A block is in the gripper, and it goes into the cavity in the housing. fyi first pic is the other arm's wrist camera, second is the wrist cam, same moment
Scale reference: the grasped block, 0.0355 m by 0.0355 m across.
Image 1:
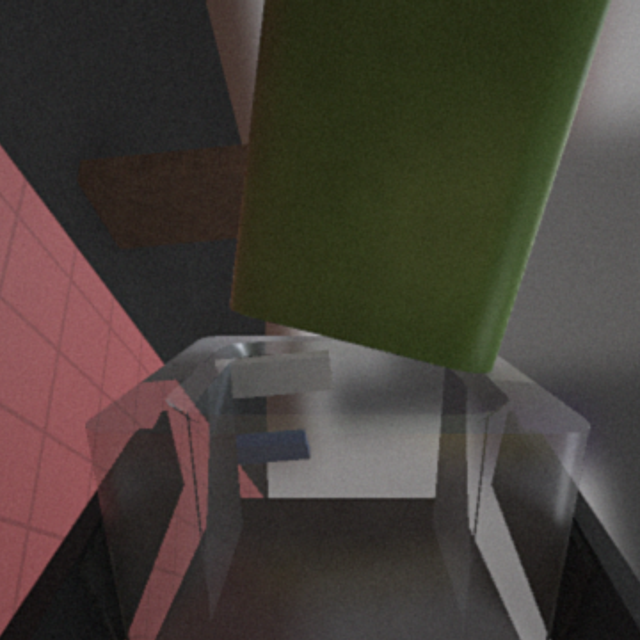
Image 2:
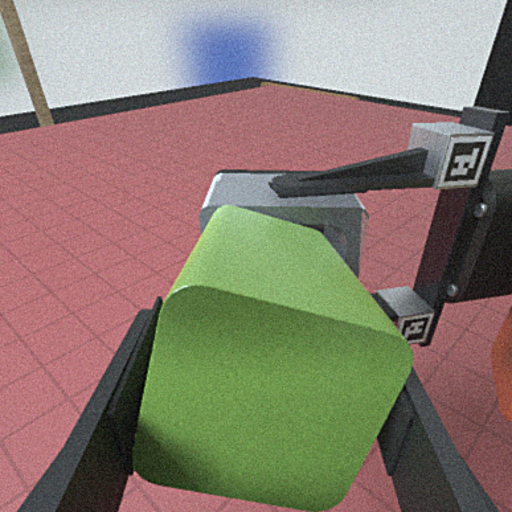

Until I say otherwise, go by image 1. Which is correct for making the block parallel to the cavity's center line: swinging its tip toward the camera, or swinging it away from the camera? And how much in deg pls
toward, 1°

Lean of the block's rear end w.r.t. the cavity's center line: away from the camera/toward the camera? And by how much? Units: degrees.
toward, 1°

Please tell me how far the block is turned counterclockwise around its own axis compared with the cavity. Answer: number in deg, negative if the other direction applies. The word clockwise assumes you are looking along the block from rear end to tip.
-16

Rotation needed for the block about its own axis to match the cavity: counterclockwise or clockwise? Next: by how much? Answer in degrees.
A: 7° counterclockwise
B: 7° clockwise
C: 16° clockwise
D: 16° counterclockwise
D

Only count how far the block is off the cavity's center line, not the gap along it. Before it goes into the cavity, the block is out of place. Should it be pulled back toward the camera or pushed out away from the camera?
Pulled back

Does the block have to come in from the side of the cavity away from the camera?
Yes

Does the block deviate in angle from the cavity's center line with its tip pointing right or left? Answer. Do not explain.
left

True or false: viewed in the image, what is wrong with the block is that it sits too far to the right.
True

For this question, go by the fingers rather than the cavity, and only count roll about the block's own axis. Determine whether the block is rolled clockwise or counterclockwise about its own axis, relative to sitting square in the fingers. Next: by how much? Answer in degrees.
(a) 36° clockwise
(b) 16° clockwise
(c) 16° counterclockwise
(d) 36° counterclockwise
b

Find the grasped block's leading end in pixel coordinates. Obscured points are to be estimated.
(375, 323)

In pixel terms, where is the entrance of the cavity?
(337, 368)

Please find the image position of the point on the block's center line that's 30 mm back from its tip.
(426, 98)

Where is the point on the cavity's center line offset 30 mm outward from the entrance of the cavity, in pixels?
(337, 128)

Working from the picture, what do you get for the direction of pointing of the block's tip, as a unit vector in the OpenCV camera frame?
[-0.19, 0.91, 0.37]

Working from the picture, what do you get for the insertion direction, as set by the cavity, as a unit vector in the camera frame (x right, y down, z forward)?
[0.00, 0.94, 0.35]

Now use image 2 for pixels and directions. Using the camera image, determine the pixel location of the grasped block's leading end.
(258, 273)

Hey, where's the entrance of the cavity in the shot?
(281, 281)

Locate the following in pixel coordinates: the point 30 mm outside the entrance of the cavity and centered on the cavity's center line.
(285, 338)

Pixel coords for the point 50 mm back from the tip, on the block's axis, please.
(262, 356)

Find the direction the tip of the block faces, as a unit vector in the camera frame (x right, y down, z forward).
[-0.04, -0.40, 0.92]

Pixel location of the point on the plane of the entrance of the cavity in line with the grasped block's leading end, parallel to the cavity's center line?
(258, 265)

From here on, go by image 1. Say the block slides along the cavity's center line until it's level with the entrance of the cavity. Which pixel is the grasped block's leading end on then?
(375, 356)

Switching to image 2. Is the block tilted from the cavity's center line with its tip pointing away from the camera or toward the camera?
away

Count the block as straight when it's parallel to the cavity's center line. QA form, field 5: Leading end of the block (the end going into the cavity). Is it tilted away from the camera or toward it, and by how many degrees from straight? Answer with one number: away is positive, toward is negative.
11°
